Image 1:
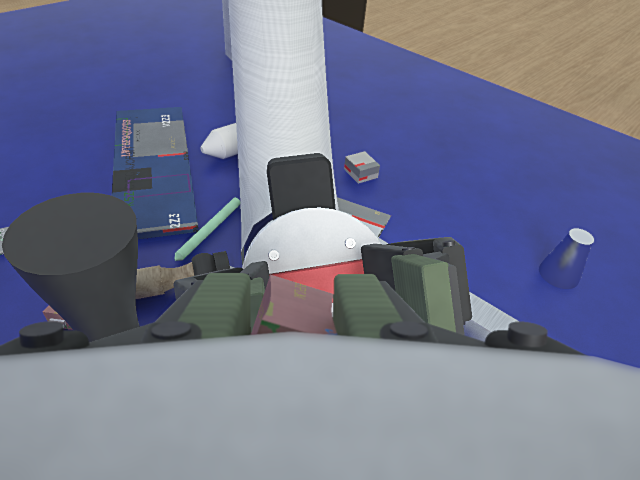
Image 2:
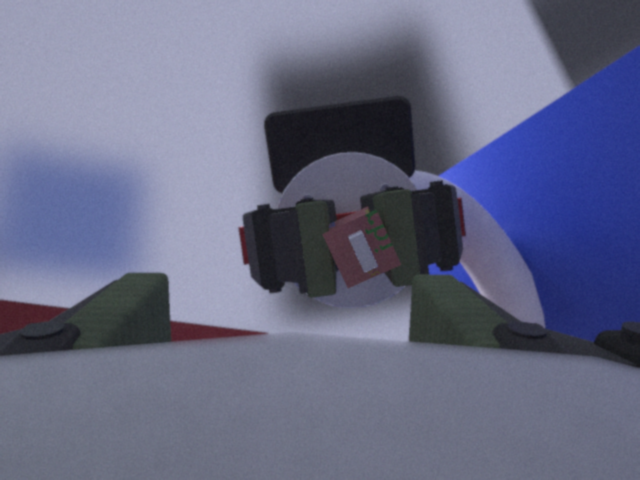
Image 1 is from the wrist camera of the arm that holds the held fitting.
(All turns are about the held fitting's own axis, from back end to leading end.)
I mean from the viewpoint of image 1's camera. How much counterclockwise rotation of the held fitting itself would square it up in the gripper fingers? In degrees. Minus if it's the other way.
17.2

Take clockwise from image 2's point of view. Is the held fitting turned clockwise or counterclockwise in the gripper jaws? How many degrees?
counterclockwise, 17.2°
